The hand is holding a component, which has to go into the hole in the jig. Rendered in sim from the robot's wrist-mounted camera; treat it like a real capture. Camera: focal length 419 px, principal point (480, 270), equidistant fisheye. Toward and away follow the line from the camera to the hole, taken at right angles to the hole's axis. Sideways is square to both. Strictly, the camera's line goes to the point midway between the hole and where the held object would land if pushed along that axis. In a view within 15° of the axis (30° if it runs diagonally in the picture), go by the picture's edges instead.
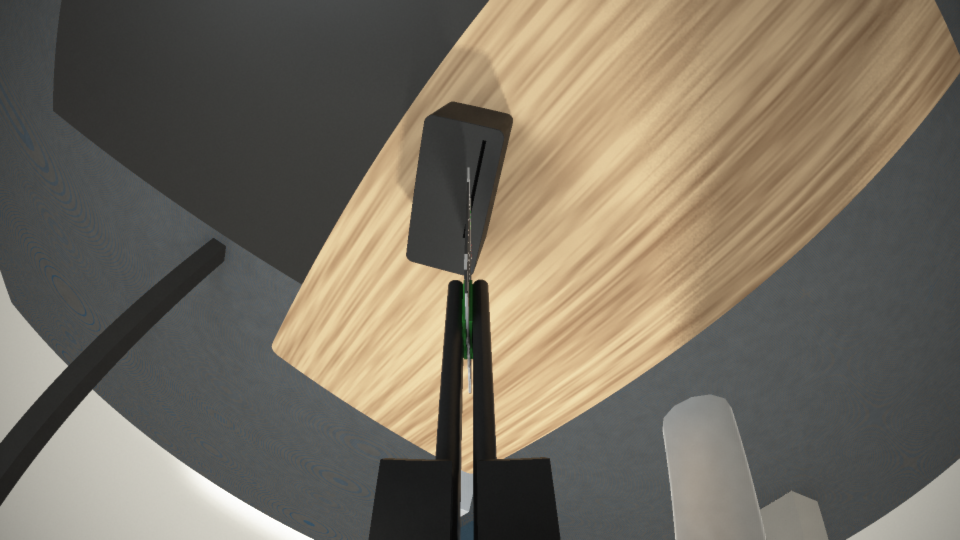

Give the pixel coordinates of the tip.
(469, 219)
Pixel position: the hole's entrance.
(473, 191)
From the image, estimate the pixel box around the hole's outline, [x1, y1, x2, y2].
[462, 140, 486, 237]
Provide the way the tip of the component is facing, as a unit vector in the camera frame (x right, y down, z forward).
[-0.01, -0.55, 0.83]
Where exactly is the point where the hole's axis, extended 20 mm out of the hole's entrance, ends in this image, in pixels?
(465, 206)
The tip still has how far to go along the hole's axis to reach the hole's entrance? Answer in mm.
12 mm
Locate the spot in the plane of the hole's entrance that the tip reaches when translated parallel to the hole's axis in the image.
(474, 209)
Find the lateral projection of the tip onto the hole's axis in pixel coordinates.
(469, 200)
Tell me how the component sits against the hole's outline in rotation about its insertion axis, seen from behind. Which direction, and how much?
Counterclockwise, 11.6 degrees
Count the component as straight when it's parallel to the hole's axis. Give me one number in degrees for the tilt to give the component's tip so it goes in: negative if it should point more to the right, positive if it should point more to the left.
-10.4°
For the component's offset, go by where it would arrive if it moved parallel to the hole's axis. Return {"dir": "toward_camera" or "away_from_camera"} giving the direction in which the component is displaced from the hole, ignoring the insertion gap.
{"dir": "away_from_camera"}
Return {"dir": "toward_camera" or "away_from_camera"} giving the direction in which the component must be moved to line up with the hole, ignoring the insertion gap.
{"dir": "toward_camera"}
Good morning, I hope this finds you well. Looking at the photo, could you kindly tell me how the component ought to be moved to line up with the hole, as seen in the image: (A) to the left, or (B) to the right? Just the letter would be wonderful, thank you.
A
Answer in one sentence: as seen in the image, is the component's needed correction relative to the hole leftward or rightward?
Its needed correction is leftward.
